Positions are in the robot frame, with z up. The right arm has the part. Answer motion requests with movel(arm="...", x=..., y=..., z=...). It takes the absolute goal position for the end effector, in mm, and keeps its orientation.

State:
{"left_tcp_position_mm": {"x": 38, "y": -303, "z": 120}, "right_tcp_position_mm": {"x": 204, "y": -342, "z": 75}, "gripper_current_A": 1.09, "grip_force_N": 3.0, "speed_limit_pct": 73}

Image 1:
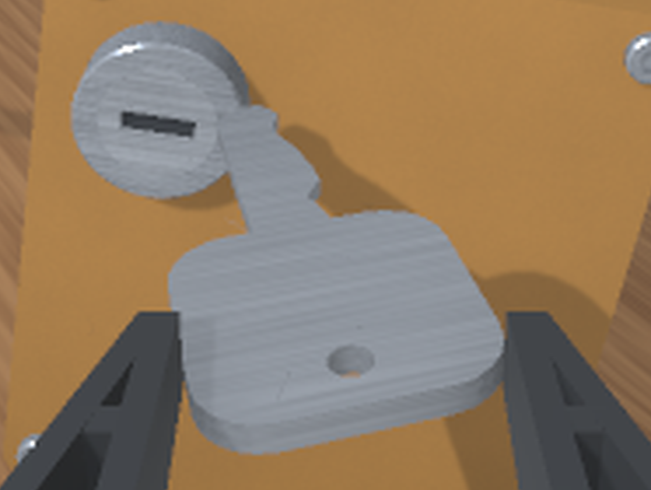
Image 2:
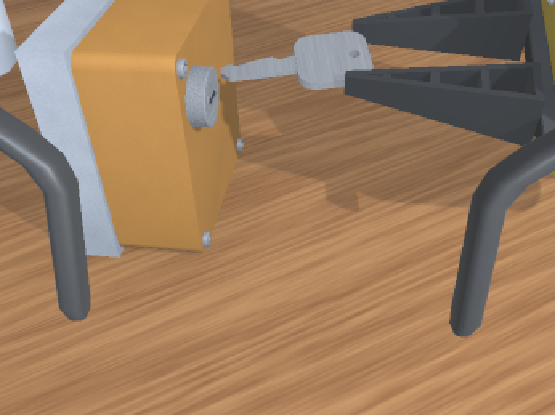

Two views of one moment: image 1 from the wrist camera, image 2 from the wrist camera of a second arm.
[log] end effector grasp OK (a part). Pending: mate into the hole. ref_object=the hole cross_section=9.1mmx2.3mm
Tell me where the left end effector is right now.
{"x": 38, "y": -303, "z": 120}
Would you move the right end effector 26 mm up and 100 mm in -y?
movel(arm="right", x=204, y=-442, z=101)
